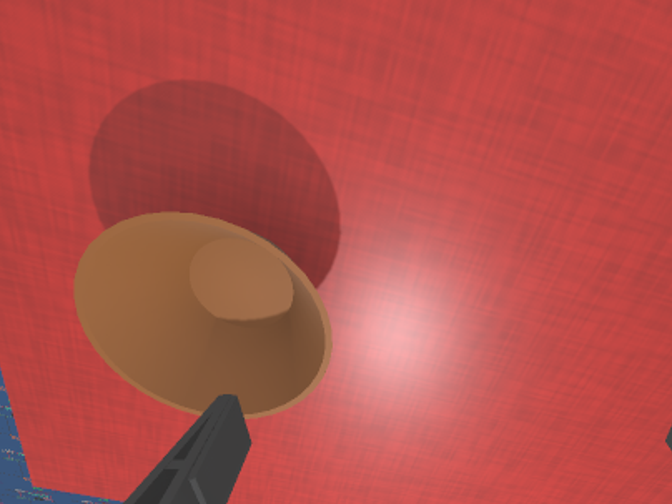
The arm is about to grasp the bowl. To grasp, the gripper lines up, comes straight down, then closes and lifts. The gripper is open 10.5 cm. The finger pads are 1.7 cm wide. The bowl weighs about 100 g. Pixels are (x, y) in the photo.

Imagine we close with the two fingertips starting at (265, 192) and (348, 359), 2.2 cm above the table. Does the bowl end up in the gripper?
No.
